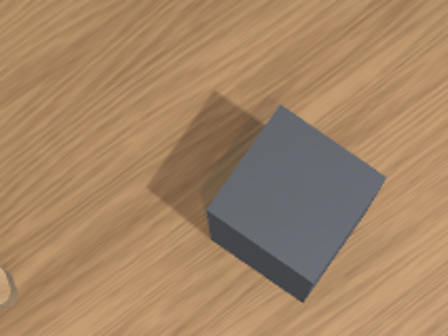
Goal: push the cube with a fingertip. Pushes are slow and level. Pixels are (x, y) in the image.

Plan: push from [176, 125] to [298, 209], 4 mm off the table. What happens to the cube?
It slides, and turns clockwise by about 15° (seen from above).
